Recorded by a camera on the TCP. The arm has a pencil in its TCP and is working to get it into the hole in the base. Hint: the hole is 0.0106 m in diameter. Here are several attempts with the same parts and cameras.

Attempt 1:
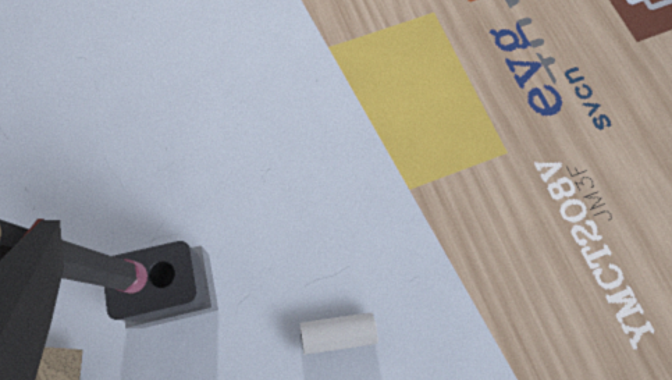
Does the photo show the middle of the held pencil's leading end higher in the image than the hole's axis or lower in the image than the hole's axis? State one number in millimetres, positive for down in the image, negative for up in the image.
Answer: 5
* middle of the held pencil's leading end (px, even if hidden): (133, 277)
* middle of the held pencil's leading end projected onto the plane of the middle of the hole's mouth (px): (160, 288)
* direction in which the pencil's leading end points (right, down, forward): [0.11, 0.41, 0.91]
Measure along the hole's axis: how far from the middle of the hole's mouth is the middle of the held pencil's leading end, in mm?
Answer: Can't tell exactly from nearly end-on: roughly 29 to 58 mm. A side view would help.

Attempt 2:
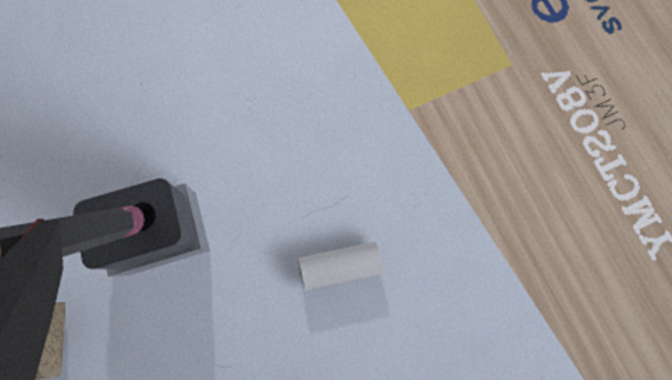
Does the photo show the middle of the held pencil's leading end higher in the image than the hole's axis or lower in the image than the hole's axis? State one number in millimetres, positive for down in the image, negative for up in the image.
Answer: 3
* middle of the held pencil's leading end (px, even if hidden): (130, 220)
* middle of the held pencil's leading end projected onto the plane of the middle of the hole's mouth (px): (141, 223)
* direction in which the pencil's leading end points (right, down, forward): [0.08, 0.19, 0.98]
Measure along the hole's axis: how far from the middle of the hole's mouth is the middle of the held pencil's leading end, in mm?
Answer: Can't tell exactly from nearly end-on: roughly 0 to 21 mm. A side view would help.

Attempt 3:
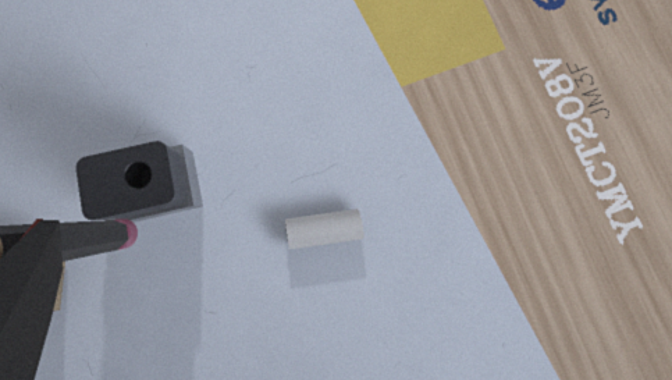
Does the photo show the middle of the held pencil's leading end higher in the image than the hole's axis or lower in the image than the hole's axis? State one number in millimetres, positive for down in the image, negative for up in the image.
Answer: 21
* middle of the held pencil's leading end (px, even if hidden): (124, 233)
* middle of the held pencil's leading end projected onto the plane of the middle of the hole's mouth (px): (143, 231)
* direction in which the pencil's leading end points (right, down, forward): [0.05, 0.24, 0.97]
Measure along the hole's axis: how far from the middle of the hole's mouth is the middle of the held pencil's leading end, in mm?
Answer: Can't tell exactly from nearly end-on: roughly 8 to 35 mm. A side view would help.

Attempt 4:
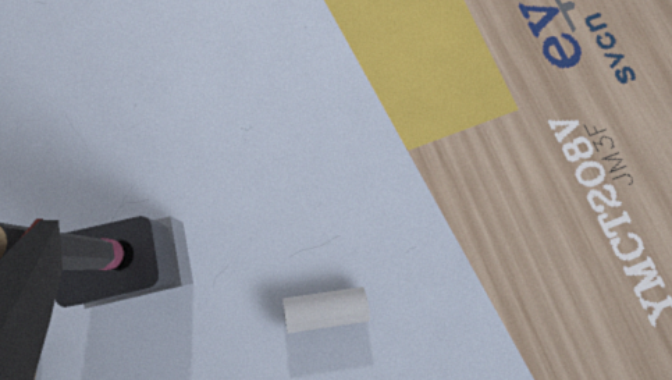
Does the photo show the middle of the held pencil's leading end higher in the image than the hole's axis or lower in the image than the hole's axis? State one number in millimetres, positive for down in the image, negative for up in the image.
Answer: 0
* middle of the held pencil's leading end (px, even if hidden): (109, 254)
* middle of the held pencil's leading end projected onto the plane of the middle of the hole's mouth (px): (118, 255)
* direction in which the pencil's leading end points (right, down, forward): [0.00, 0.32, 0.95]
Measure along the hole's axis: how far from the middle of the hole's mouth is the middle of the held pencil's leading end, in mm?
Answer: Can't tell exactly from nearly end-on: roughly 0 to 17 mm. A side view would help.

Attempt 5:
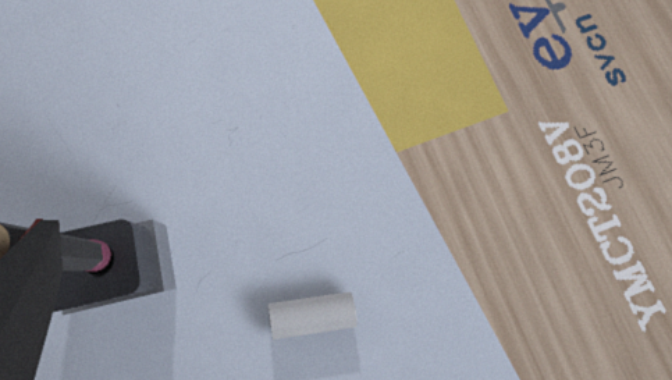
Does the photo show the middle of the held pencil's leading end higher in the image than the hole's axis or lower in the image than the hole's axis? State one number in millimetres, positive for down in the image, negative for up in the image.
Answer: -1
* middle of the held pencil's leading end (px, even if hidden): (96, 255)
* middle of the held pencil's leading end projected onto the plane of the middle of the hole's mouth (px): (99, 255)
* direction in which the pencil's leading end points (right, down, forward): [-0.05, 0.33, 0.94]
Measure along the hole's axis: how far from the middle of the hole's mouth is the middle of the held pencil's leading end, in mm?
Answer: Can't tell exactly from nearly end-on: roughly 0 to 8 mm. A side view would help.

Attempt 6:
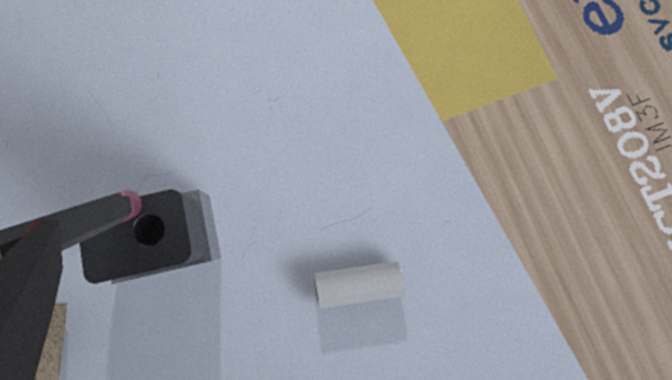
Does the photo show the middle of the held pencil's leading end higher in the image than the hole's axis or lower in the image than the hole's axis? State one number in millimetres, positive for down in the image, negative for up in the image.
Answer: -9
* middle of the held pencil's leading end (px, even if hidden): (128, 203)
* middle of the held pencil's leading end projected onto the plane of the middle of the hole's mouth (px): (129, 204)
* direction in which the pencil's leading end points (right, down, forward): [0.06, 0.12, 0.99]
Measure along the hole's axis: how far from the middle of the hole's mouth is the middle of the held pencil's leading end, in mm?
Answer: Can't tell exactly from nearly end-on: roughly 0 to 4 mm. A side view would help.

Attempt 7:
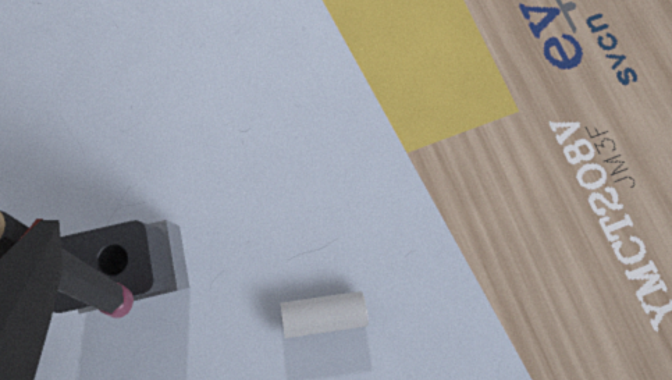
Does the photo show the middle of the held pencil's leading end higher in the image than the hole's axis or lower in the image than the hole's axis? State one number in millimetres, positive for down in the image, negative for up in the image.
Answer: 13
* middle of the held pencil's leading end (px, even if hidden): (119, 302)
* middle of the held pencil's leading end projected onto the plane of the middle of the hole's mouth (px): (127, 300)
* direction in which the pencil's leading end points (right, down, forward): [0.06, 0.49, 0.87]
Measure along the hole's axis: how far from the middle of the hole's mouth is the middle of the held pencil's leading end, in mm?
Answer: Can't tell exactly from nearly end-on: roughly 0 to 15 mm. A side view would help.
